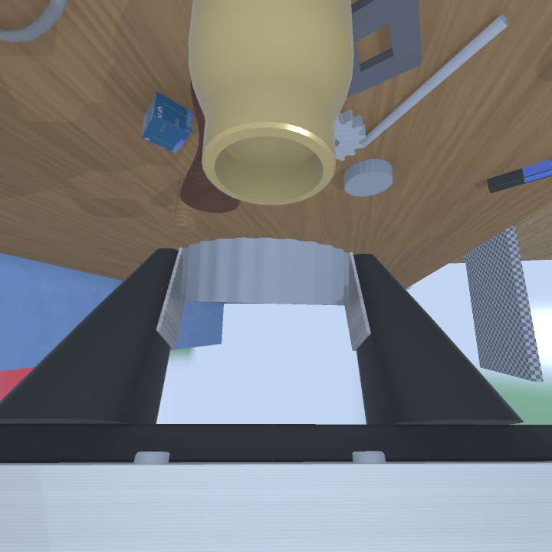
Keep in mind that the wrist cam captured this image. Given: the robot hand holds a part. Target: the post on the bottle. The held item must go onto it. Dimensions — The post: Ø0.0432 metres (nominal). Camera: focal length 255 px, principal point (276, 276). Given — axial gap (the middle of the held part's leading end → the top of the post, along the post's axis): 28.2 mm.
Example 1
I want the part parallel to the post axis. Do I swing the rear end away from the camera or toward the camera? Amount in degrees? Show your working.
If it were straight, the part would be seen about 74° from end-on
It's seen about 80° from end-on
Its rear end leans 80 - 74 = 6° away from the camera, so its leading end points toward the camera
=> toward, 6°

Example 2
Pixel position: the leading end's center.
(267, 257)

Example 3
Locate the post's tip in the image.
(269, 175)

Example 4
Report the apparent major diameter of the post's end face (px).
128 px

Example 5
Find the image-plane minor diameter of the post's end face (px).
77 px

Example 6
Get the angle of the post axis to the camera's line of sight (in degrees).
57°

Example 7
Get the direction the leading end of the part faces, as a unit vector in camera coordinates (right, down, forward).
[0.03, -0.99, 0.11]

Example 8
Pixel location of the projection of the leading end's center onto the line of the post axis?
(267, 257)
